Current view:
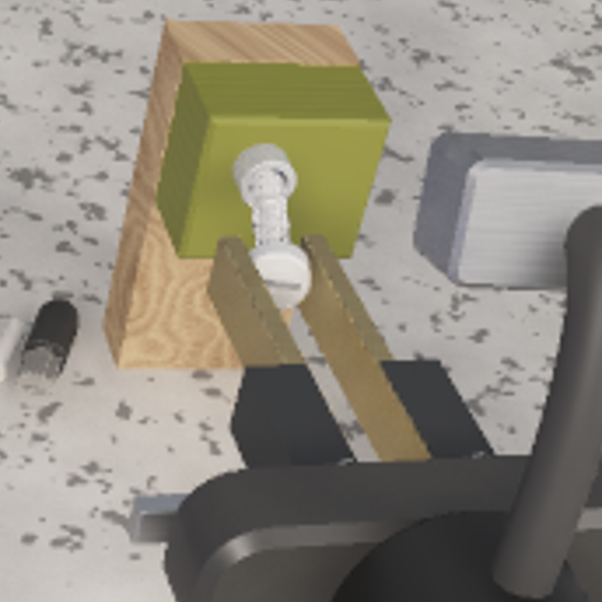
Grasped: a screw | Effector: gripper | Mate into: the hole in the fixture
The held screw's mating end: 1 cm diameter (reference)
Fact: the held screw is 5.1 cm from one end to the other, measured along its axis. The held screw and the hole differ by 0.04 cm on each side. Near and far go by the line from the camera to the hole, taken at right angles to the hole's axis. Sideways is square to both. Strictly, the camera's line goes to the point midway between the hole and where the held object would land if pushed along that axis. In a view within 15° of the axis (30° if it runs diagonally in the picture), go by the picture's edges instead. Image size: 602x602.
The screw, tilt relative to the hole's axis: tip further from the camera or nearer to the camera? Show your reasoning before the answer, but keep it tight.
Tip at [267, 184]
50 mm back along its center line: [276, 281]
If it were straight, that would be at [316, 286]
The difference has a component of 18.6 px nearer to the camera
At about 2.76 px/mm, that's 18.6 / 2.76 = 6.7 mm
Its tail end leans asin(6.7 / 50) = 8° that way, so its tip points further from the camera
So: further
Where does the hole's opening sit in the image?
[268, 186]
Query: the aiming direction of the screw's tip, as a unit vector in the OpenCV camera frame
[0.06, -0.61, 0.79]
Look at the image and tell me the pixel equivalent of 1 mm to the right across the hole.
3.5
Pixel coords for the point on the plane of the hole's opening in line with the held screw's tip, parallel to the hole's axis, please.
[263, 177]
